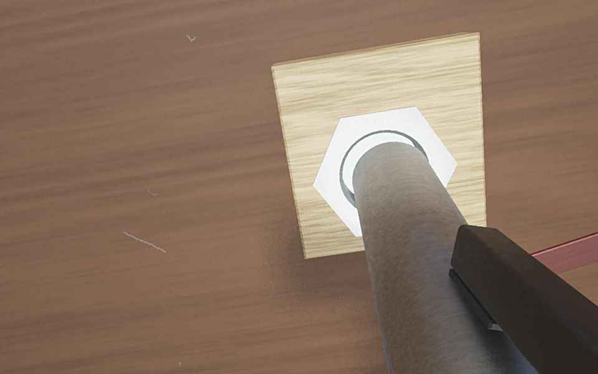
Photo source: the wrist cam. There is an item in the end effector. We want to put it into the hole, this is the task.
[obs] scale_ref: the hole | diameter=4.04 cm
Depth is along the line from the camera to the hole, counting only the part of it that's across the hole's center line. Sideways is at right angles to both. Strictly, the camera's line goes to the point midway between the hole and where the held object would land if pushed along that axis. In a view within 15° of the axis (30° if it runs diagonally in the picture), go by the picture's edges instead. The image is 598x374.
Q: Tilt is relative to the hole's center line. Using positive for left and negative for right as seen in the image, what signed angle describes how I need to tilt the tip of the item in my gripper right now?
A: 4°

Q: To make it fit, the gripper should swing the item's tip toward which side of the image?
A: Left

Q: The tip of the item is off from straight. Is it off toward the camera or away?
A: toward

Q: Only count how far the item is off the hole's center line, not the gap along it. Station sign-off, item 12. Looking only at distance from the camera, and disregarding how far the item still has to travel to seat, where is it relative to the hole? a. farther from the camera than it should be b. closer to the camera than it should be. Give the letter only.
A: b

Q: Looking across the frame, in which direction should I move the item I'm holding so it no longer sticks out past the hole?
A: To the left.

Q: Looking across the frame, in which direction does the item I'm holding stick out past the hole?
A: To the right.

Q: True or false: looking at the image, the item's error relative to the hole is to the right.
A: True
